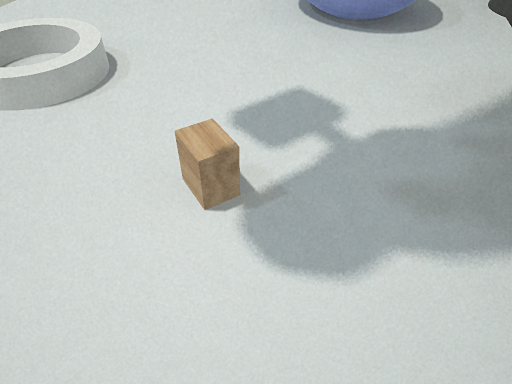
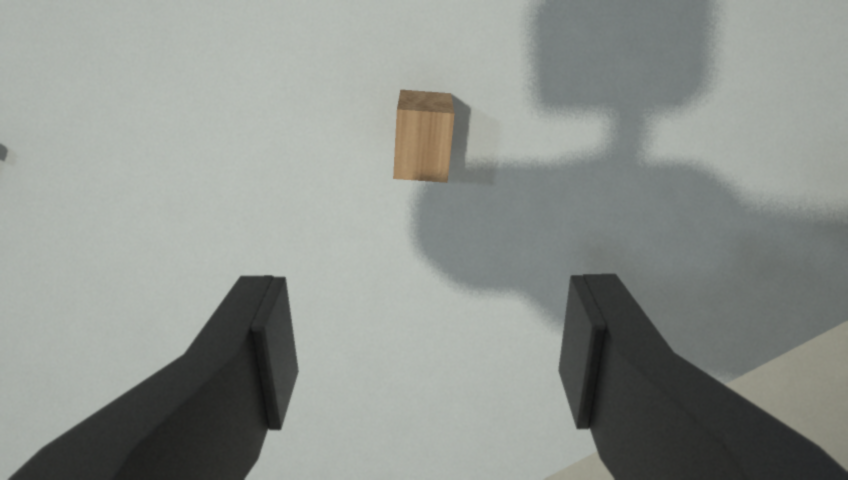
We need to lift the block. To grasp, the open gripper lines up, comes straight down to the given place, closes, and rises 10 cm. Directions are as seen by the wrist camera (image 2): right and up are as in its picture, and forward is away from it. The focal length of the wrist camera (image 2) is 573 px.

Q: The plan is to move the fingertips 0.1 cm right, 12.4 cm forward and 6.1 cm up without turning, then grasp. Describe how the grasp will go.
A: It's held firmly, and lifts cleanly.

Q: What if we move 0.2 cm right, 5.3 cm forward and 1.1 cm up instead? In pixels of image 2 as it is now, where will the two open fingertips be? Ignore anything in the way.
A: (343, 260) and (527, 259)

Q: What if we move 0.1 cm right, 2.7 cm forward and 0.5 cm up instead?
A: (322, 286) and (540, 286)

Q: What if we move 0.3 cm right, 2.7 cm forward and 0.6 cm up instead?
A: (329, 282) and (547, 281)

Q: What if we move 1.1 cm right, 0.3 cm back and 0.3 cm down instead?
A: (346, 342) and (625, 341)

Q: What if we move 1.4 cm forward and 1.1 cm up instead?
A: (307, 265) and (548, 264)

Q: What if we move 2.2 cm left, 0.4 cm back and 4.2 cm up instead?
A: (173, 108) and (453, 106)
